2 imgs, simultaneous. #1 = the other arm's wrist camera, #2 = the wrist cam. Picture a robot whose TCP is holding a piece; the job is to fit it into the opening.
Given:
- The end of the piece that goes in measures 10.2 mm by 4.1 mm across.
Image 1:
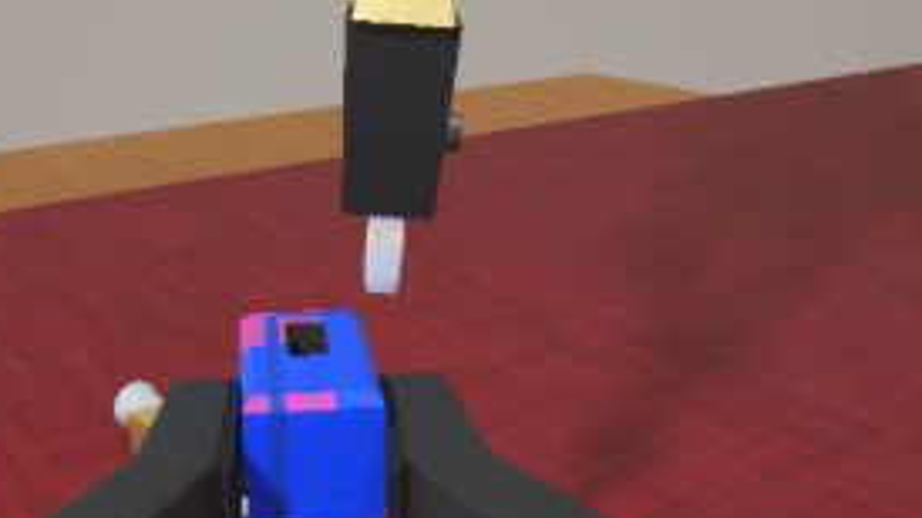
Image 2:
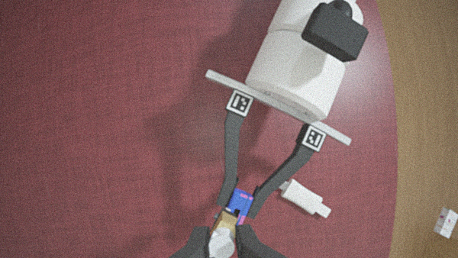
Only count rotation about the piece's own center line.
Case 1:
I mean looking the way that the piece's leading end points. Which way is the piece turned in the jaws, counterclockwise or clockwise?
clockwise
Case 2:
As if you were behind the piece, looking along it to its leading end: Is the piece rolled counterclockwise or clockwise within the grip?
clockwise
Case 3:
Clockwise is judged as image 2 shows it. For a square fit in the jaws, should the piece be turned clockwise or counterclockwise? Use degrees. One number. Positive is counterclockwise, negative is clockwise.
30
